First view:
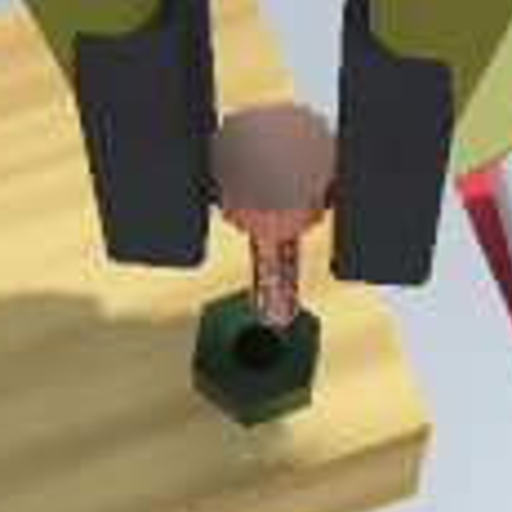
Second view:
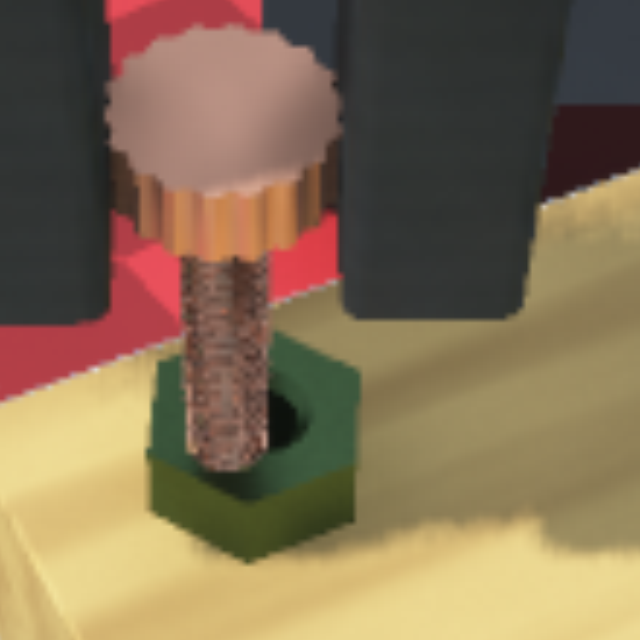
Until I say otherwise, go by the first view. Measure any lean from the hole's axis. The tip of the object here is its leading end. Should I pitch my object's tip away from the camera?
Yes.
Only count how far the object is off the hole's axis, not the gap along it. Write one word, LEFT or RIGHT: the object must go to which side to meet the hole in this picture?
LEFT
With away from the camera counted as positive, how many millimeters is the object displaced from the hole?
3.5 mm
